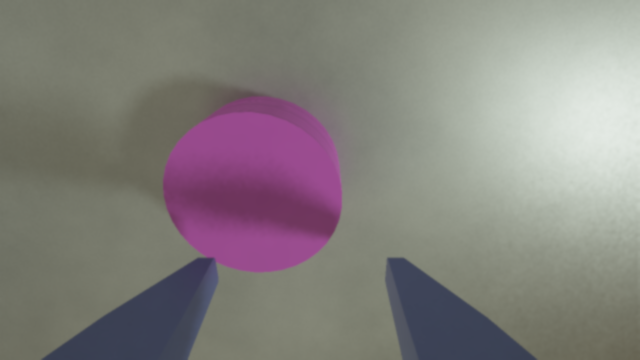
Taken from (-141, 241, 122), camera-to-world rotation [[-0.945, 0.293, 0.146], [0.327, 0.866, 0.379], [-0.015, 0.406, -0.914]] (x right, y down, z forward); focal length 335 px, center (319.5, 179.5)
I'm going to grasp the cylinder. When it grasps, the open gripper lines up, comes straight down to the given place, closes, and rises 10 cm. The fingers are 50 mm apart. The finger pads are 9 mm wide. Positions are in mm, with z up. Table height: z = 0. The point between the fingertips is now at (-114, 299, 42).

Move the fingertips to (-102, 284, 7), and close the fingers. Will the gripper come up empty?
Yes.

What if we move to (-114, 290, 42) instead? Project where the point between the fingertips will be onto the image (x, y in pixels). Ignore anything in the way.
(289, 243)

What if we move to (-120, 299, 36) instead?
(322, 250)

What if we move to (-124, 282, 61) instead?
(313, 252)

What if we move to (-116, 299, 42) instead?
(308, 266)

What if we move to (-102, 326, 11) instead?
(302, 275)

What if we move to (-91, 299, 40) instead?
(233, 283)
